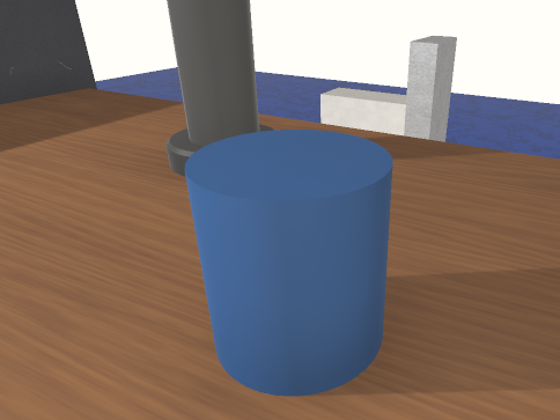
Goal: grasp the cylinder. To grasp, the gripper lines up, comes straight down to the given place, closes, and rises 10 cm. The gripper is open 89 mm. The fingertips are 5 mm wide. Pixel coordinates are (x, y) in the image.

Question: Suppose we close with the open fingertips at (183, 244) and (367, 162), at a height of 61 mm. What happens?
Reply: It's held firmly, and lifts cleanly.
